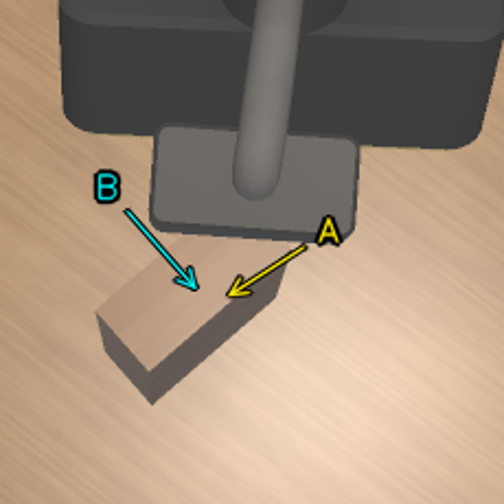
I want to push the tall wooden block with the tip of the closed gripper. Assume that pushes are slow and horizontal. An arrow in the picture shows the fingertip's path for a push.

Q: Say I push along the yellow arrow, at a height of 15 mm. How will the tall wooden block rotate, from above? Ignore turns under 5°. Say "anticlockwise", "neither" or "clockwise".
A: neither

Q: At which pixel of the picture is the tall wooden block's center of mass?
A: [192, 303]

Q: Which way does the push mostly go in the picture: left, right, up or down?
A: left
